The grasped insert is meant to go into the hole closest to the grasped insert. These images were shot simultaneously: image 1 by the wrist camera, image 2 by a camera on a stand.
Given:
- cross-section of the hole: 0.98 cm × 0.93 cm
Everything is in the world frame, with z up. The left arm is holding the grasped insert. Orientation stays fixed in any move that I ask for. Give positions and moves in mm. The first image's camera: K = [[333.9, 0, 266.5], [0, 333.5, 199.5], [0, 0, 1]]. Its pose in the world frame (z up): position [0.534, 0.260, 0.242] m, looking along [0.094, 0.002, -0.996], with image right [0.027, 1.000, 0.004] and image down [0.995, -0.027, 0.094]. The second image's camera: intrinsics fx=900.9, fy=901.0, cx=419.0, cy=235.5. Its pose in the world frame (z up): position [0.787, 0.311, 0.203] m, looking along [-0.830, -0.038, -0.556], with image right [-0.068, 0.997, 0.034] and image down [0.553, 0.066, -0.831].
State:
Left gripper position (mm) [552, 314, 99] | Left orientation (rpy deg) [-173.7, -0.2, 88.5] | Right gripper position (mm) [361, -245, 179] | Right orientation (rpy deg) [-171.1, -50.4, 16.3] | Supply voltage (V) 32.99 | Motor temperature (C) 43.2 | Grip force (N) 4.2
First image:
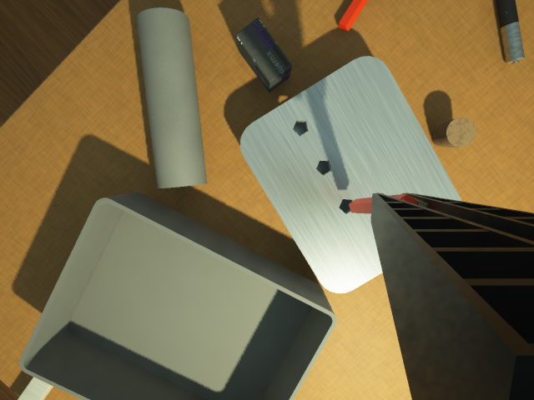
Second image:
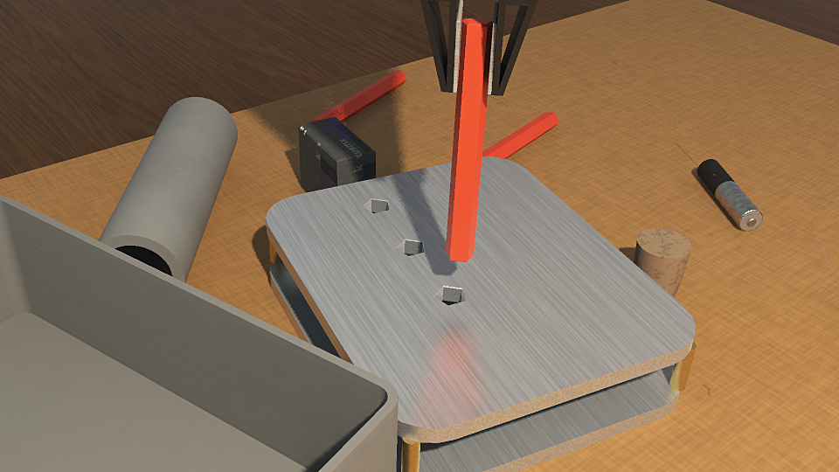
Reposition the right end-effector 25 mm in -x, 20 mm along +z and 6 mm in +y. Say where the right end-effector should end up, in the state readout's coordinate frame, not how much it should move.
[336, -239, 199]
